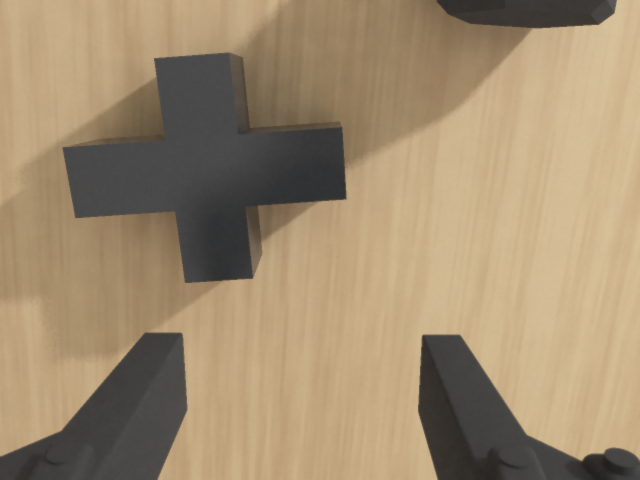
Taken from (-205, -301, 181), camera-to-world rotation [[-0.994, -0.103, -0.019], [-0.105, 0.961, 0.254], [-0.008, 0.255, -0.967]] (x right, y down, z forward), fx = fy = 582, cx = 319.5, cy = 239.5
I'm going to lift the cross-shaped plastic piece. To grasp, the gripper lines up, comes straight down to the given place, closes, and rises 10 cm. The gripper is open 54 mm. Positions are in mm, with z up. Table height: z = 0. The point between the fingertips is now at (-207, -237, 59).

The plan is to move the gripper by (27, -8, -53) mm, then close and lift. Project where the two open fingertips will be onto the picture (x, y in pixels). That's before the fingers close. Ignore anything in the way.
(139, 259) and (311, 260)

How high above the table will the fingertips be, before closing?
6 mm

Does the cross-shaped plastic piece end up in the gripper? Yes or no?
Yes

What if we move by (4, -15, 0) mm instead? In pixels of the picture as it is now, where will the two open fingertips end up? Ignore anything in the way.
(169, 311) and (410, 312)

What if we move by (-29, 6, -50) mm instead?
(311, 323) and (482, 325)

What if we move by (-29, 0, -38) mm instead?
(311, 321) and (495, 322)
